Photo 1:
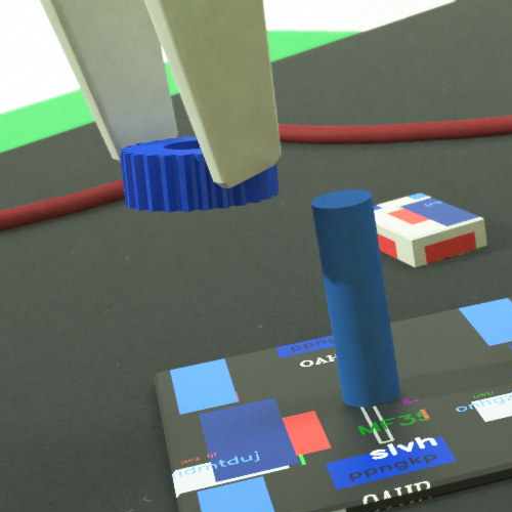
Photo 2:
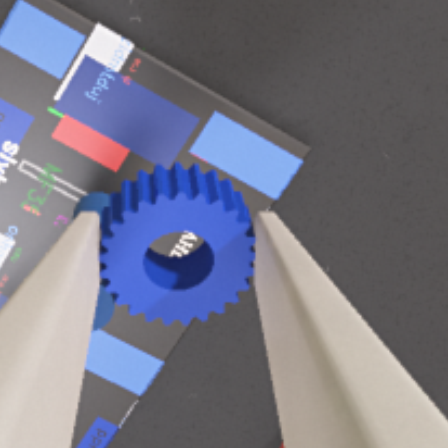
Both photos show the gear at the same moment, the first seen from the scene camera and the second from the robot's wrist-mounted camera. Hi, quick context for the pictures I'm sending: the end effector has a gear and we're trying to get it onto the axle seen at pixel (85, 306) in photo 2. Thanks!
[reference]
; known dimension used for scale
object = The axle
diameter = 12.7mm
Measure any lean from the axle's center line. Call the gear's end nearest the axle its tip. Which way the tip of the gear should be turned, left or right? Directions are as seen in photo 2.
It should be turned to the right.
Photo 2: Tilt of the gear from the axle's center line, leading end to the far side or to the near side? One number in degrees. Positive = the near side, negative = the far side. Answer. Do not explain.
+7.4
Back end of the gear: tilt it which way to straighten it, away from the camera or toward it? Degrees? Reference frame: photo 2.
Toward the camera, 7.4°
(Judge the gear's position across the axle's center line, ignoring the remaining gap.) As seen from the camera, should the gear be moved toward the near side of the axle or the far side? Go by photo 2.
far
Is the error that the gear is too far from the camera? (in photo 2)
No
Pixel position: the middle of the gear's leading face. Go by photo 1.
[202, 198]
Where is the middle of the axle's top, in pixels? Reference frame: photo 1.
[341, 198]
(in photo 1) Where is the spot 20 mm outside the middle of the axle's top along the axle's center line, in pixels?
[326, 105]
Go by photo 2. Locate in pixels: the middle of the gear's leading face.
[175, 228]
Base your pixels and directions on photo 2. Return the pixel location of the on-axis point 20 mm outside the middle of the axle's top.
[77, 364]
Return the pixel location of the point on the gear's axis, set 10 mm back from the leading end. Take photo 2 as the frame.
[178, 257]
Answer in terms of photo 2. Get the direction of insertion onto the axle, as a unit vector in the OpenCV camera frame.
[-0.02, -0.28, 0.96]
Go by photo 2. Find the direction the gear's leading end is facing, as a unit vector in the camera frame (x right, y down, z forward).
[-0.06, -0.40, 0.91]
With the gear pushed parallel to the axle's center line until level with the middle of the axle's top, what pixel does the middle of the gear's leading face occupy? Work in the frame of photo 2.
[174, 219]
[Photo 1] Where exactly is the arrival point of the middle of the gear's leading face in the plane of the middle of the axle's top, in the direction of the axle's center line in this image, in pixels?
[206, 216]
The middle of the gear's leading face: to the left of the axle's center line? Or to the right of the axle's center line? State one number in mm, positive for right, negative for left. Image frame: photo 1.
-28.0
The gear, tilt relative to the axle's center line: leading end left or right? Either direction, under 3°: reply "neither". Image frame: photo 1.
Left
